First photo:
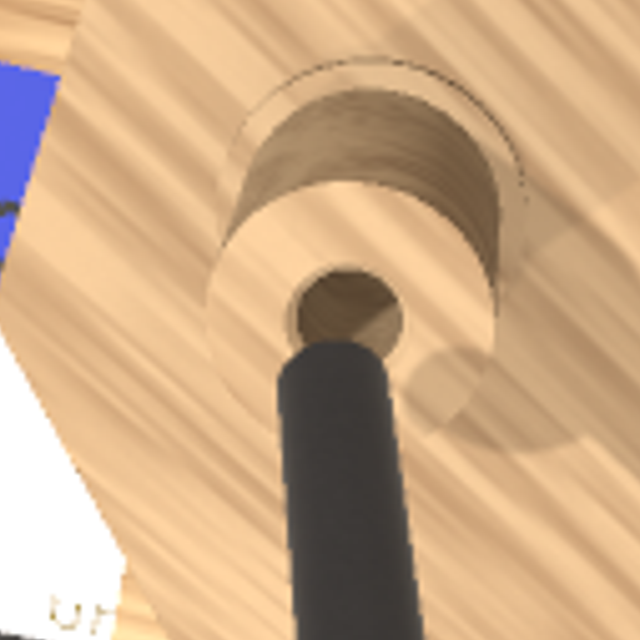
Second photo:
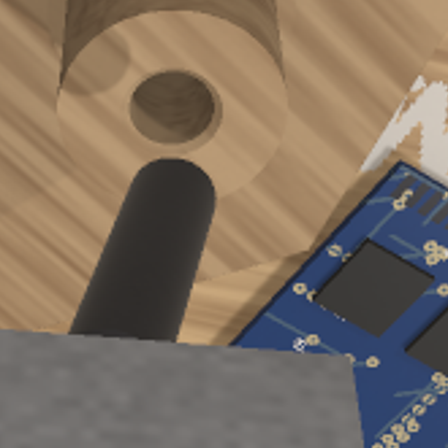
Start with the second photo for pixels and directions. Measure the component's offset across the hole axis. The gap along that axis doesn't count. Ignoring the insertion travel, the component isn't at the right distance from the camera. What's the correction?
Bring it closer to the camera.

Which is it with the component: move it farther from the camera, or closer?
Move it closer to the camera, 1.2 mm.

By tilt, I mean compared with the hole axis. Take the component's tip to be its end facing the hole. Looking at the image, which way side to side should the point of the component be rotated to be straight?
Left

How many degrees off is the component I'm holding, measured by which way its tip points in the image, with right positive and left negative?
7.5°

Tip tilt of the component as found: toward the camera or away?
As found, the tip is tilted 11.5° away from the camera.

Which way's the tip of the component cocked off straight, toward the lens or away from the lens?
Away

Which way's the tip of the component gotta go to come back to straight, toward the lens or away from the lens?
Toward
